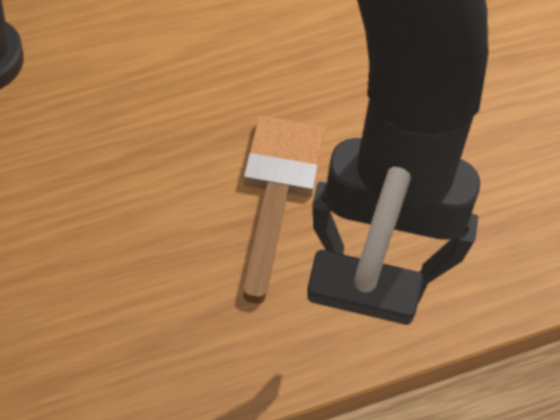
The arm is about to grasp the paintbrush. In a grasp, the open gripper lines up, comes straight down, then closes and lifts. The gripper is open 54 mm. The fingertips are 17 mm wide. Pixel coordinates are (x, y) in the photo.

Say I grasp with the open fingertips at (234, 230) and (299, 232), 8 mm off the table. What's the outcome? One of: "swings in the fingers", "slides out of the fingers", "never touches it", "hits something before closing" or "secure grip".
secure grip
